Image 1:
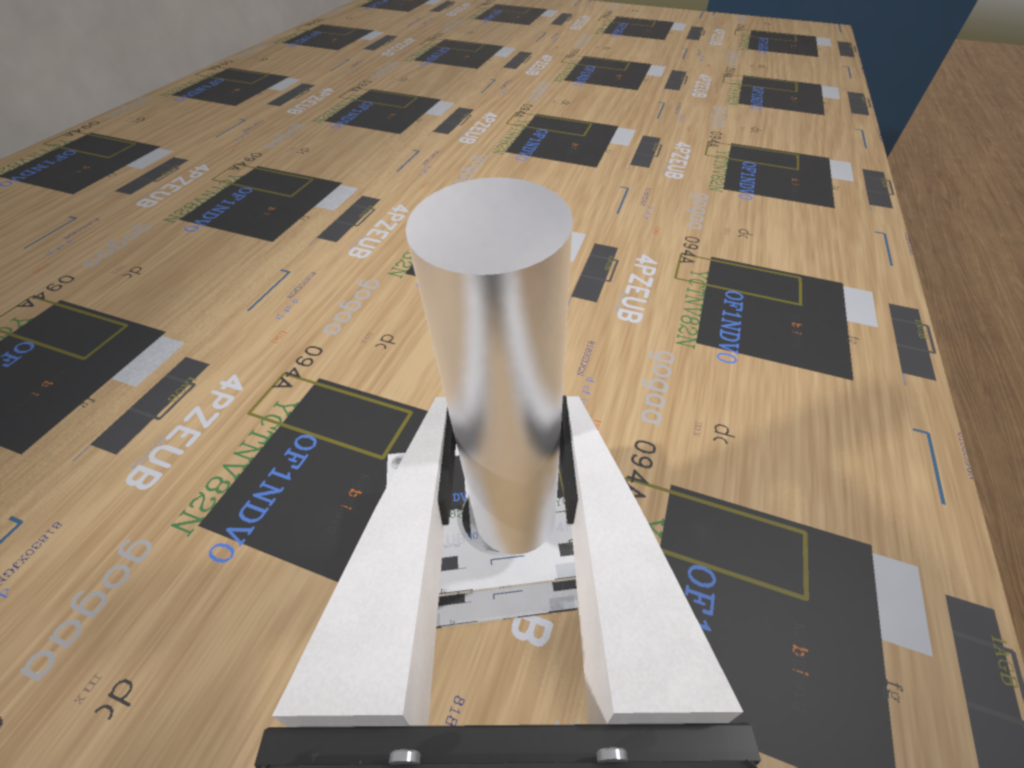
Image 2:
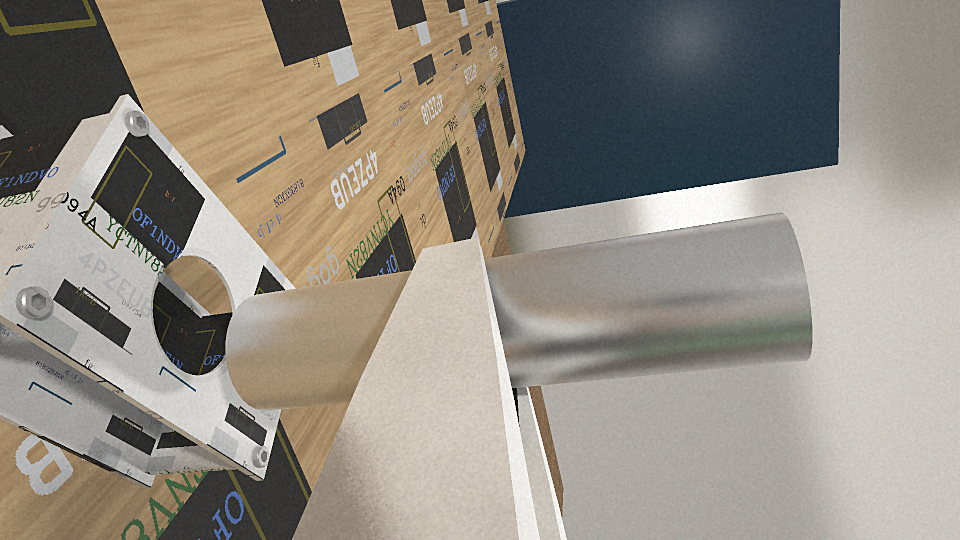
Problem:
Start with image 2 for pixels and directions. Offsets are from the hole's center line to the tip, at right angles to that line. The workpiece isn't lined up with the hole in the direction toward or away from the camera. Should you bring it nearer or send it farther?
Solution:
Farther
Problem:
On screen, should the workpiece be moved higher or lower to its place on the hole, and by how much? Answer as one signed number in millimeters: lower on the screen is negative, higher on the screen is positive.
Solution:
+12.6 mm
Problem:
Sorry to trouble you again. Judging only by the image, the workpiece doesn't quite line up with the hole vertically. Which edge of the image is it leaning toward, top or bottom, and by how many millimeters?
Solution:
Bottom, 12.6 mm
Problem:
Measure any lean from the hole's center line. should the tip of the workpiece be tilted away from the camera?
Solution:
no
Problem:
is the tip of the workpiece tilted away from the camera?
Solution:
yes
